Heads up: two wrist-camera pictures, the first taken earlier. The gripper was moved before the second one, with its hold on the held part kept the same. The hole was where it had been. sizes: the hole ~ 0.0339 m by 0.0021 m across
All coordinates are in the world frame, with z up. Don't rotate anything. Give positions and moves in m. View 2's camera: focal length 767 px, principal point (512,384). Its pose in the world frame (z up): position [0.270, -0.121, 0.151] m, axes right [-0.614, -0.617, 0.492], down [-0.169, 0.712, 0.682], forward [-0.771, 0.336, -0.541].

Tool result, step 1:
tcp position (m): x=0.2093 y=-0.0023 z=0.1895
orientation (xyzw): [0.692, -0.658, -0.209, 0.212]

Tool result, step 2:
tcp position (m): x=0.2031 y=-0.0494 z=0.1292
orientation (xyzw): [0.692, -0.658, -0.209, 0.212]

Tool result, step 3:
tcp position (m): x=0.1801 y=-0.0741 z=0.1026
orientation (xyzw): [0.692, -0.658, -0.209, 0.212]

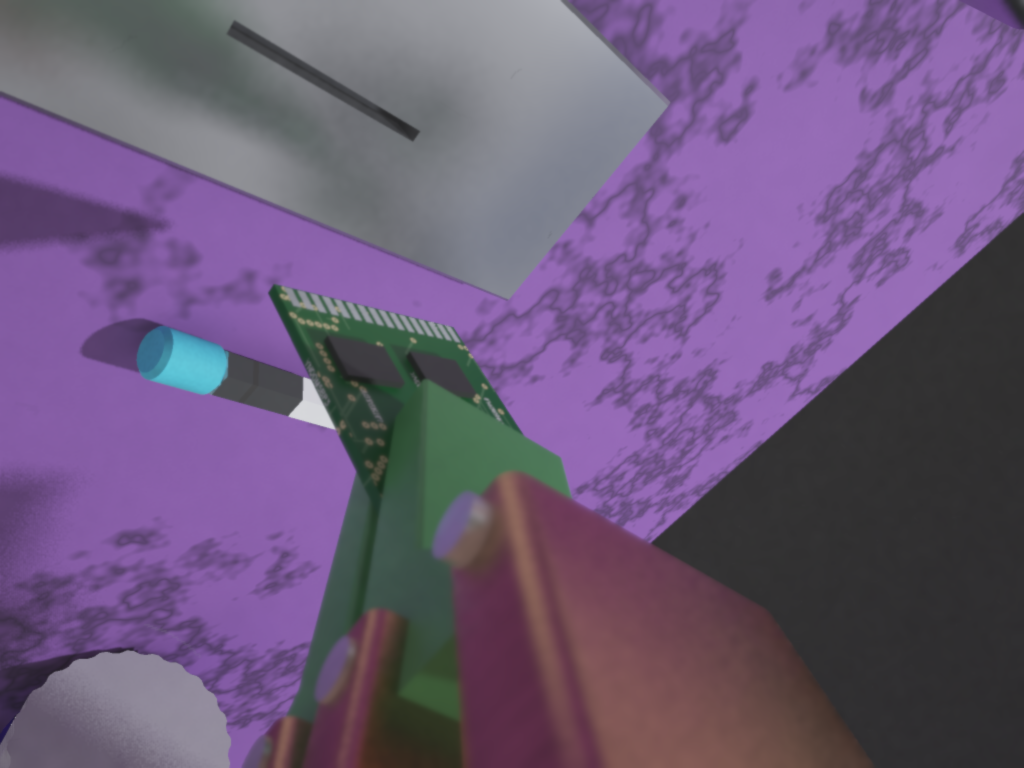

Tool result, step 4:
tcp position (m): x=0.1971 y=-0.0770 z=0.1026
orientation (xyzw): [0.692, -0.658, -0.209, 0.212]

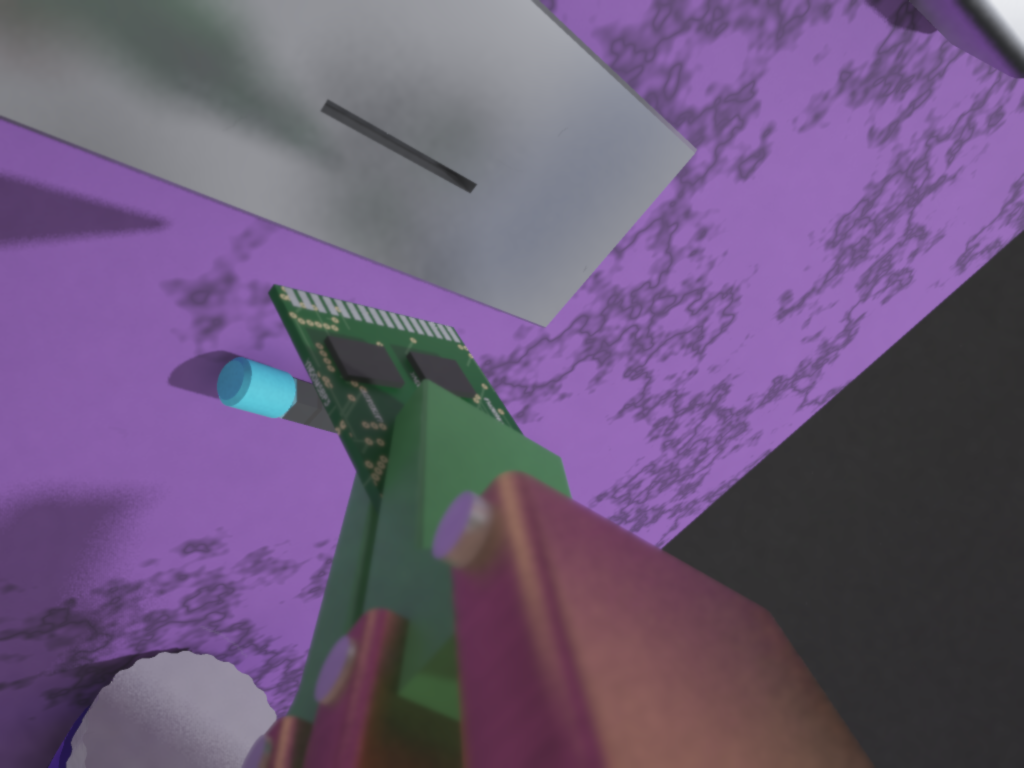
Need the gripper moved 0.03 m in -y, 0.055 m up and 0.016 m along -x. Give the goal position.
x=0.1811 y=-0.1070 z=0.1576

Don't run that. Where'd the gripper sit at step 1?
x=0.2093 y=-0.0023 z=0.1895

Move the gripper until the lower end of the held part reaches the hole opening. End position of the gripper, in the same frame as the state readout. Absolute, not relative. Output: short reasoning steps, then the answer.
Now at x=0.1971 y=-0.0770 z=0.1026
Move by x=-0.0090 y=-0.0166 z=-0.0256
x: 0.1971 - 0.0090 = 0.1881
y: -0.0770 - 0.0166 = -0.0936
z: 0.1026 - 0.0256 = 0.0770
So: x=0.1881 y=-0.0936 z=0.0770

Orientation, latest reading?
[0.692, -0.658, -0.209, 0.212]
